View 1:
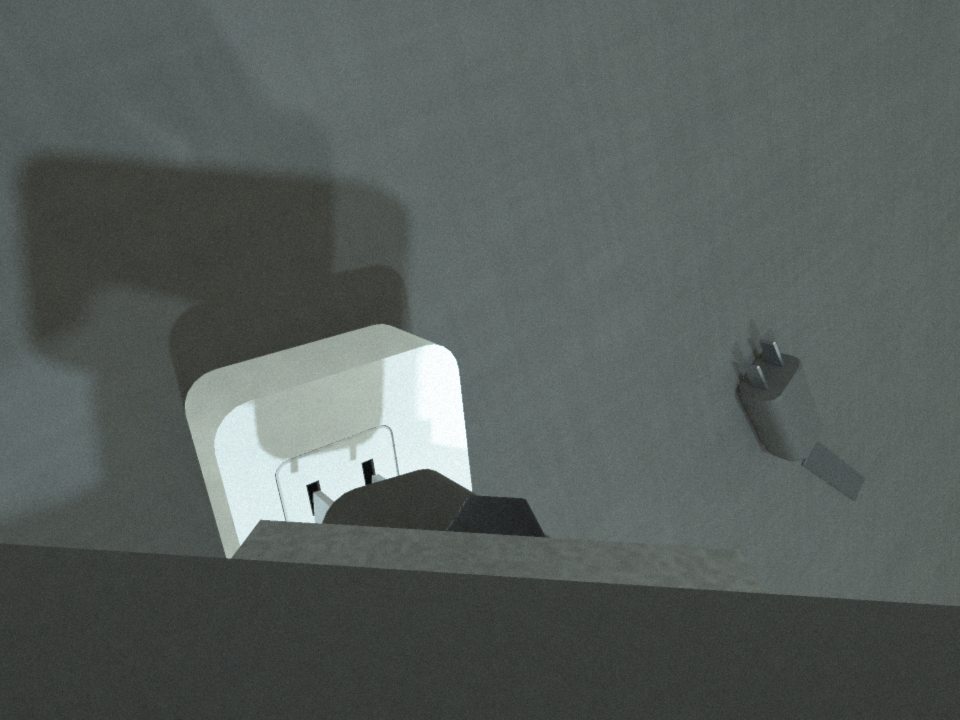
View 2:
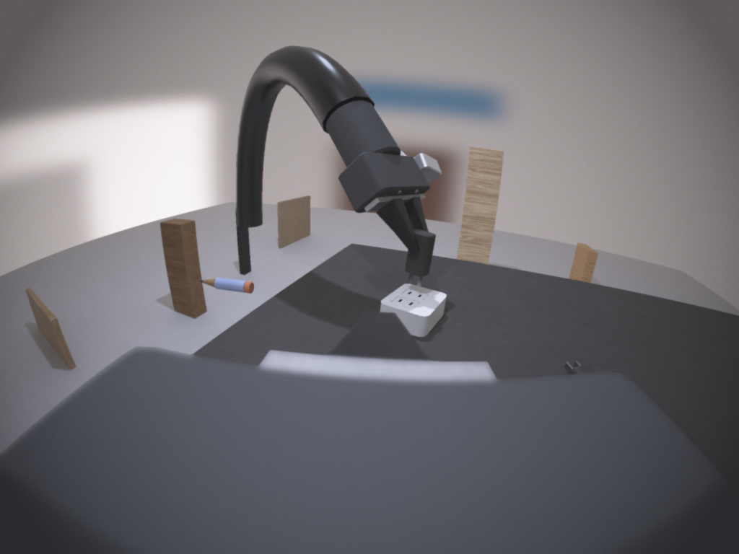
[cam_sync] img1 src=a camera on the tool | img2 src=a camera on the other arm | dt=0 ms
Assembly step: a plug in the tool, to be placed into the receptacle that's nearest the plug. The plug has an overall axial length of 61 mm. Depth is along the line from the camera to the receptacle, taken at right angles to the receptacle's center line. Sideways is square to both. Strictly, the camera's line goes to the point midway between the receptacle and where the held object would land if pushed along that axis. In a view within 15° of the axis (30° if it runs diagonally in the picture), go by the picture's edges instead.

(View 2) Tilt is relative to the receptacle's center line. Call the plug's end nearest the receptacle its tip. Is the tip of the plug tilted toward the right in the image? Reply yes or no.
no
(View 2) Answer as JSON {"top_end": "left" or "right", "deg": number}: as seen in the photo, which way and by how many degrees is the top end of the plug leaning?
{"top_end": "right", "deg": 3}
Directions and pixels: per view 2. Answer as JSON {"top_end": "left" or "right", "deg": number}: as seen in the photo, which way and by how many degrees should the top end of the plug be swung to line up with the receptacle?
{"top_end": "left", "deg": 3}
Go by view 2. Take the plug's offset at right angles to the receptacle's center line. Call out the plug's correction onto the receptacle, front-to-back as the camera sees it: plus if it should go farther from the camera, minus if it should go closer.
-4.4 mm
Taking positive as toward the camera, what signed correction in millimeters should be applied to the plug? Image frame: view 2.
+4.4 mm
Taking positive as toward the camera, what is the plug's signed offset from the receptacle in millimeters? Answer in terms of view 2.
-4.4 mm
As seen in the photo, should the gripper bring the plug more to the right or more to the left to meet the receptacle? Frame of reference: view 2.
It should bring it more to the right.
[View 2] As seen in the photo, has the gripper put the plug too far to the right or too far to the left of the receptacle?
It has put it too far to the left.
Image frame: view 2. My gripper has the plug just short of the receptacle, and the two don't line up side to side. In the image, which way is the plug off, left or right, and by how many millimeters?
Left, 1.7 mm
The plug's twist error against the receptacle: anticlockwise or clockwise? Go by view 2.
The twist error is clockwise.
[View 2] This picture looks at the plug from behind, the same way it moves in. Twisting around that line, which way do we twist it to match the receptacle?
Counterclockwise.
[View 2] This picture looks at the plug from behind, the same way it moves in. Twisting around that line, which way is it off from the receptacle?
Clockwise.
